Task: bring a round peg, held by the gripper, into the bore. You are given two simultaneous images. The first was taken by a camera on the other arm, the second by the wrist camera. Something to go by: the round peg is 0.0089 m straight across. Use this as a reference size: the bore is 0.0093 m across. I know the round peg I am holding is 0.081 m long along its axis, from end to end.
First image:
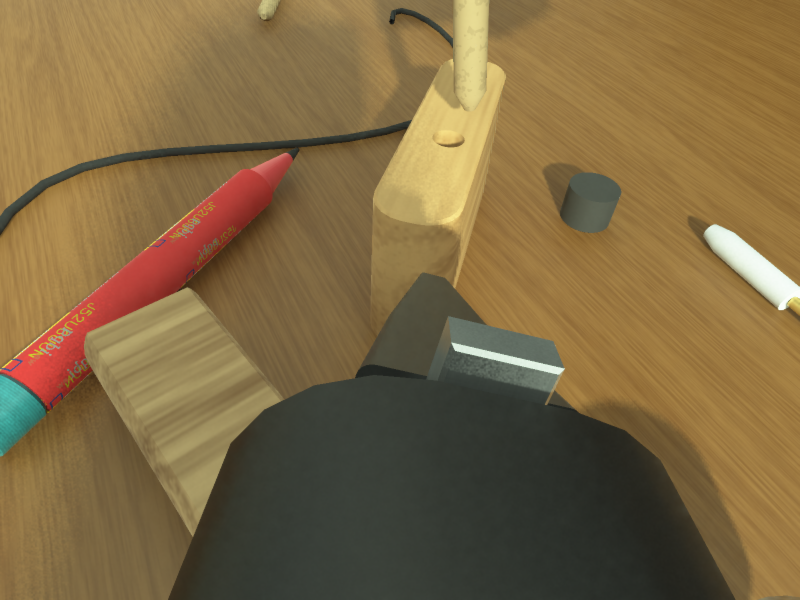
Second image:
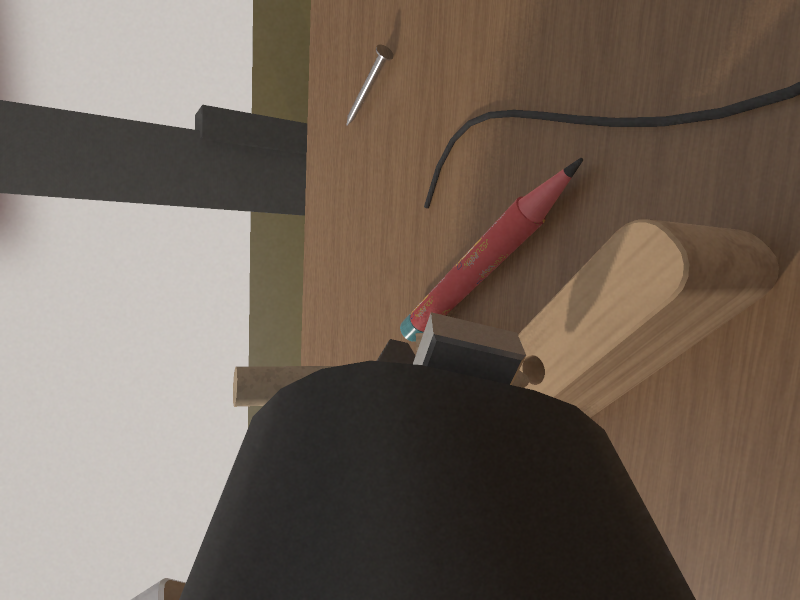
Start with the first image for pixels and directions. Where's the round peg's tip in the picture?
x=469, y=108
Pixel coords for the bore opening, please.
x=448, y=138
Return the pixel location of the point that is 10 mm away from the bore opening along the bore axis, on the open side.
x=452, y=106
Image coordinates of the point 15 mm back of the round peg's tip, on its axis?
x=470, y=54
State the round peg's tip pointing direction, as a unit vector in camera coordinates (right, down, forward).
[0.06, 0.69, 0.72]
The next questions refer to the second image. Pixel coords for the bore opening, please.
x=533, y=369
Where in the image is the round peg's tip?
x=525, y=380
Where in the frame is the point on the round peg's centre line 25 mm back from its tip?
x=452, y=381
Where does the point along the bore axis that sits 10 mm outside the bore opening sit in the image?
x=510, y=373
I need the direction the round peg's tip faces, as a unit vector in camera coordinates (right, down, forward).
[0.91, 0.06, 0.42]
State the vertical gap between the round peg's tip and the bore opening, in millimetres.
8.7 mm
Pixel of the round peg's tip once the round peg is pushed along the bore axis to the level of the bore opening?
x=545, y=377
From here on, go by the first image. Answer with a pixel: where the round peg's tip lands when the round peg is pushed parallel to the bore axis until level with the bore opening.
x=465, y=136
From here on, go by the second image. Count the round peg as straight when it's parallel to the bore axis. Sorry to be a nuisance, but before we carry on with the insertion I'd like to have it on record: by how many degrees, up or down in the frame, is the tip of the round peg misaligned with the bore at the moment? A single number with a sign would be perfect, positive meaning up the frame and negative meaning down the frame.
-6°
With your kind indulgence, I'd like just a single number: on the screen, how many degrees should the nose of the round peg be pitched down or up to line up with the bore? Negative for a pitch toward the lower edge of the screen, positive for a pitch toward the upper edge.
+6°
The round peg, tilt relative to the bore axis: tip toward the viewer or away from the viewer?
toward
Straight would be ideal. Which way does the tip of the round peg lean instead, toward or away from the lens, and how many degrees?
Toward the lens, 5°
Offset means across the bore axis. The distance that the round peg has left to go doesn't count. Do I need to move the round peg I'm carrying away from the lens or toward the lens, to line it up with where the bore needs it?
I need to move it away from the lens.
